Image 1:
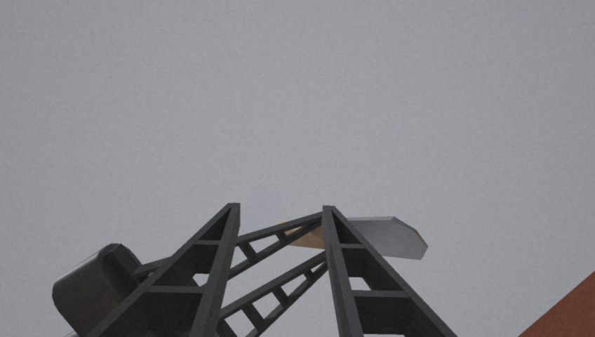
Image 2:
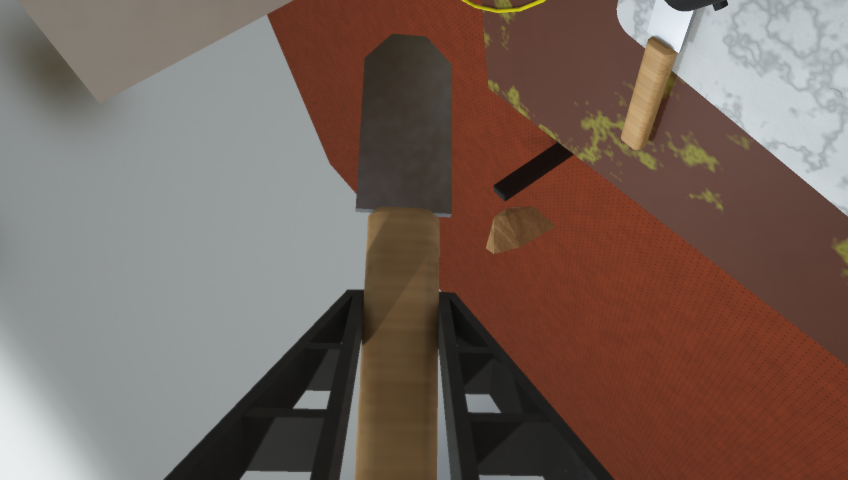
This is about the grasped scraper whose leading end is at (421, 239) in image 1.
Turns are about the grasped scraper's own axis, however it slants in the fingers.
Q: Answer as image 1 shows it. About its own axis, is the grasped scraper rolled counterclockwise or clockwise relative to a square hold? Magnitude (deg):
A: counterclockwise, 4 degrees
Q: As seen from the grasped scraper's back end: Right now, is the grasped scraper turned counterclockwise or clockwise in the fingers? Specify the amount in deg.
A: clockwise, 4 degrees
